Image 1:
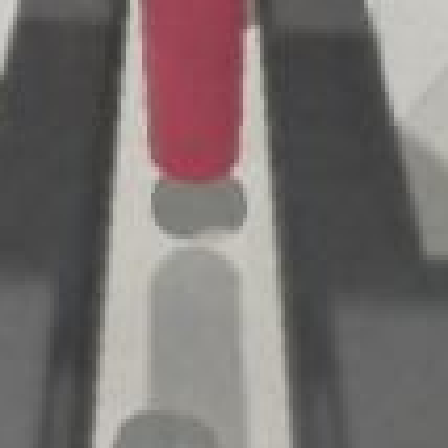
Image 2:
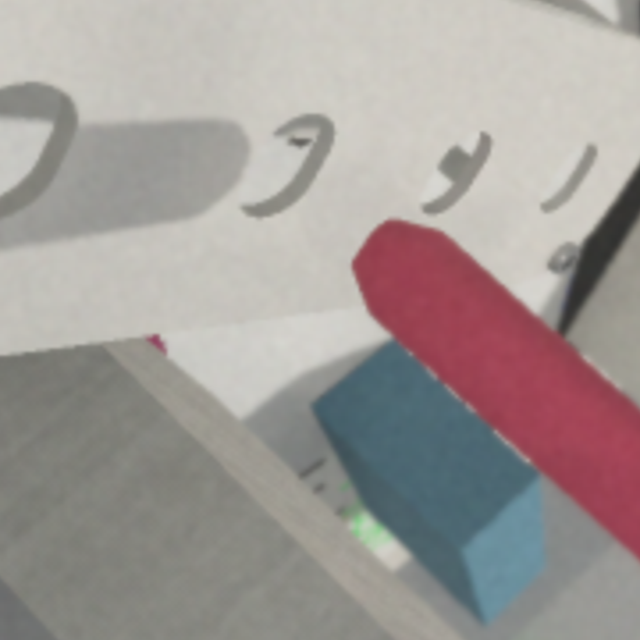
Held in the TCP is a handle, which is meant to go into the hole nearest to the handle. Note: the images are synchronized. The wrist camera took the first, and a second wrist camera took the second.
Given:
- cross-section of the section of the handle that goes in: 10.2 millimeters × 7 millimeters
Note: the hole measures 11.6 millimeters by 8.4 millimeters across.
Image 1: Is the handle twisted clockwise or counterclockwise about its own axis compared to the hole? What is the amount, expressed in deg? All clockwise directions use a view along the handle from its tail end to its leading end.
3.3° counterclockwise
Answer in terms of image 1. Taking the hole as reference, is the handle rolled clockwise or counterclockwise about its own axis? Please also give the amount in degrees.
3.3° counterclockwise
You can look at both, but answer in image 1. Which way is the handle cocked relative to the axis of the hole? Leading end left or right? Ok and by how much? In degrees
6.3° left
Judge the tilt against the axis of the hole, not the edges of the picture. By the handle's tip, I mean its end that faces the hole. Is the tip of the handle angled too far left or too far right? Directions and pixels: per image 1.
Too far left
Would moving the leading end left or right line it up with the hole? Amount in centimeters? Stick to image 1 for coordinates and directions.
0.0 cm
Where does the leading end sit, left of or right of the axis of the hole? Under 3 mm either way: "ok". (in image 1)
ok
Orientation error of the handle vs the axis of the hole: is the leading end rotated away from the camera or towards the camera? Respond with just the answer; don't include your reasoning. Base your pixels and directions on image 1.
towards
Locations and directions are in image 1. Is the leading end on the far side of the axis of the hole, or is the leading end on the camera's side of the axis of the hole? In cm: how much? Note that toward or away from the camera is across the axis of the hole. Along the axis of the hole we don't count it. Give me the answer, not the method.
0.0 cm
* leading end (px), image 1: [194, 165]
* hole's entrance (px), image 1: [199, 202]
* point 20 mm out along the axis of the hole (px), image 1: [183, 140]
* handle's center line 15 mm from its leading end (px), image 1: [193, 96]
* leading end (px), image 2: [374, 244]
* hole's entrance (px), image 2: [287, 166]
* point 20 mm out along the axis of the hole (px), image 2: [443, 307]
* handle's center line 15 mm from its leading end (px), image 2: [499, 357]
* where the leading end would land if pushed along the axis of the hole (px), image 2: [291, 169]
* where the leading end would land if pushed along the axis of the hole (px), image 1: [202, 197]
